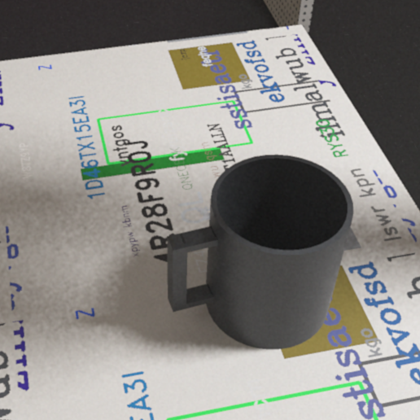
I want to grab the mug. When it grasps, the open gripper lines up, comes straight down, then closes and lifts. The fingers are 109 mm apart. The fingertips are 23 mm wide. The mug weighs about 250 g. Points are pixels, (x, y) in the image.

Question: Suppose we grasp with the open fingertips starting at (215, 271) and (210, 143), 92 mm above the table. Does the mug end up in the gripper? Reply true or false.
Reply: false
